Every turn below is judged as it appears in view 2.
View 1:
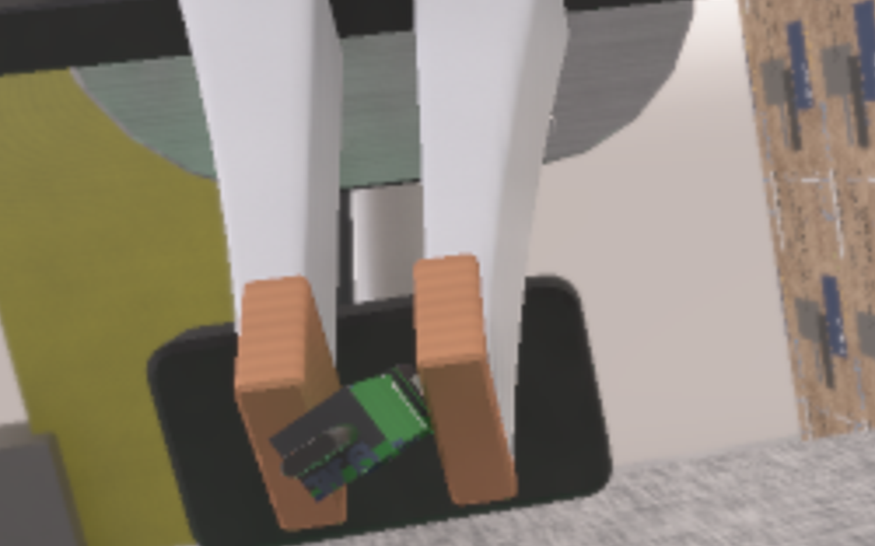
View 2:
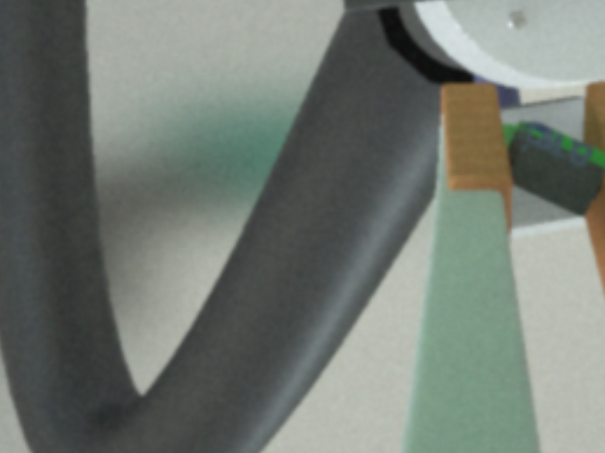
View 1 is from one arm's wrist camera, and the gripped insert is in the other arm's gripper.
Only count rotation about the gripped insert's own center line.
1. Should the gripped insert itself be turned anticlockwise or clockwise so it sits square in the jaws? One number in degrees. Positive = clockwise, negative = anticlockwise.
-26
